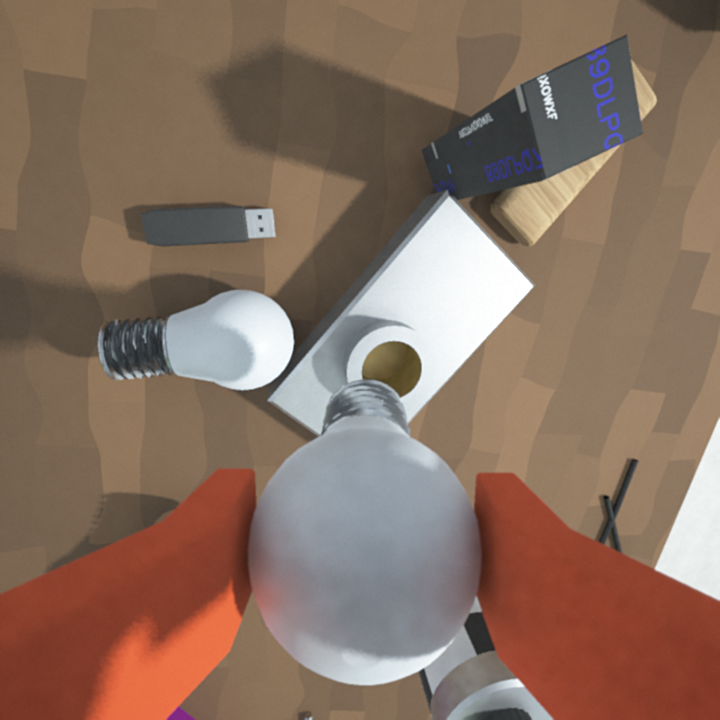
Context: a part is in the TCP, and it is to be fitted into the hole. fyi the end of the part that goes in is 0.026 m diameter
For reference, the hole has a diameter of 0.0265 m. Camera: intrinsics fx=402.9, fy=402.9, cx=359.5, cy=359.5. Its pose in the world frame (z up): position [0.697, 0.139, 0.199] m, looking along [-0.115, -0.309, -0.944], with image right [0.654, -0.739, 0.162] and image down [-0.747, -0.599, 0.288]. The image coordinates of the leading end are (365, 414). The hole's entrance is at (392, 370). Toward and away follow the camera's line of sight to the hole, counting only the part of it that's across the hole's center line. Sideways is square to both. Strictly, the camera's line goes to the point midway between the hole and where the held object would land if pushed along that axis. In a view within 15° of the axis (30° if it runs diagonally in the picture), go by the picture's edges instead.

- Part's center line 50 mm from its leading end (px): (364, 526)
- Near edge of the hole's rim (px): (377, 345)
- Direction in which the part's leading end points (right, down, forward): [0.02, -0.32, 0.95]
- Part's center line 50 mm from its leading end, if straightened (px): (409, 517)
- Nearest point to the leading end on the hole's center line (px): (422, 411)
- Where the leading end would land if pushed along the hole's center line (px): (348, 373)
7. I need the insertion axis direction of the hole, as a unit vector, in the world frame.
[0.00, 0.00, -1.00]
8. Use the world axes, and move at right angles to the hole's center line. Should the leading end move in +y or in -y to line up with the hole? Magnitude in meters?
-y, 0.0142 m
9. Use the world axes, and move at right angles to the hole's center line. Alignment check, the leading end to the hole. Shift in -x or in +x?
+x
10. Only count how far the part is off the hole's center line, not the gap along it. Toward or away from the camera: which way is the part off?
Toward the camera
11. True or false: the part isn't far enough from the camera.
True
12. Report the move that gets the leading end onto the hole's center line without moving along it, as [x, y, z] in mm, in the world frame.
[12.5, -14.2, 0.0]
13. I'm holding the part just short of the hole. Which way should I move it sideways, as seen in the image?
Right.
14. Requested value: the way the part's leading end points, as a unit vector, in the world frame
[0.14, -0.11, -0.98]
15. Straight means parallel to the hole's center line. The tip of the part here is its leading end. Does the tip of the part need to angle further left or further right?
Further left
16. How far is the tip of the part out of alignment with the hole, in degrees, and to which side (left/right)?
10 degrees, right
